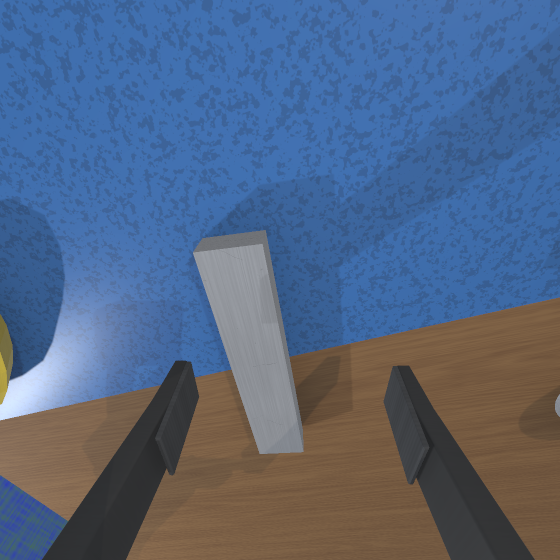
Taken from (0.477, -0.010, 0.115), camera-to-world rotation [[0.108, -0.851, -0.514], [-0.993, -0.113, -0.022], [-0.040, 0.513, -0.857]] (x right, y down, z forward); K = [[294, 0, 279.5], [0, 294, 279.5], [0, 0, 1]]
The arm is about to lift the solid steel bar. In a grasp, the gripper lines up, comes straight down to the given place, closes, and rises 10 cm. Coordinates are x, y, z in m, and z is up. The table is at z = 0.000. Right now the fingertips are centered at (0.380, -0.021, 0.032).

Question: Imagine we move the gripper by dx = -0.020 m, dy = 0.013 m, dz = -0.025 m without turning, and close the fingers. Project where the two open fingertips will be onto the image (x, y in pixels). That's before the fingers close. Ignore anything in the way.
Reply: (186, 364) and (338, 367)

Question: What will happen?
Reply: It's held firmly, and lifts cleanly.
